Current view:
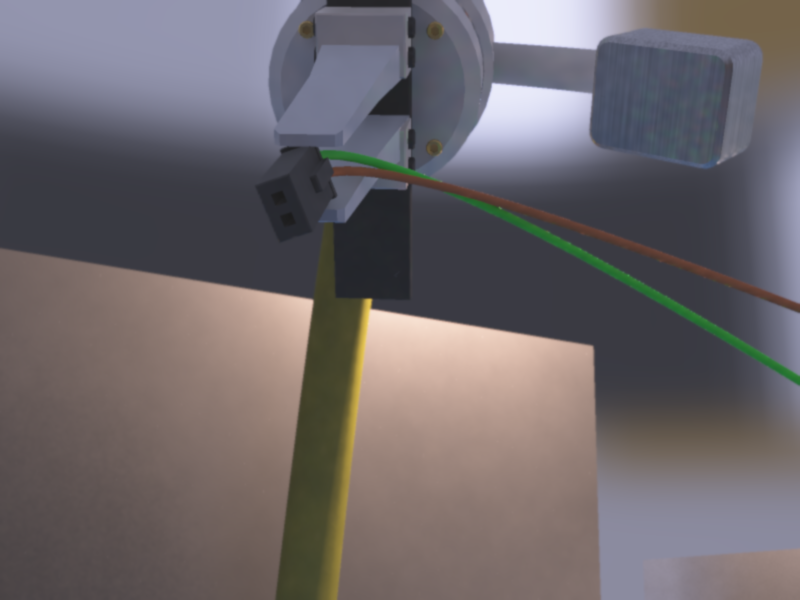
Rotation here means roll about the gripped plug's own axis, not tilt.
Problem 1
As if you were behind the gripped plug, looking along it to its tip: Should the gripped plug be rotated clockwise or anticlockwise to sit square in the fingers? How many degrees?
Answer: 20 degrees anticlockwise
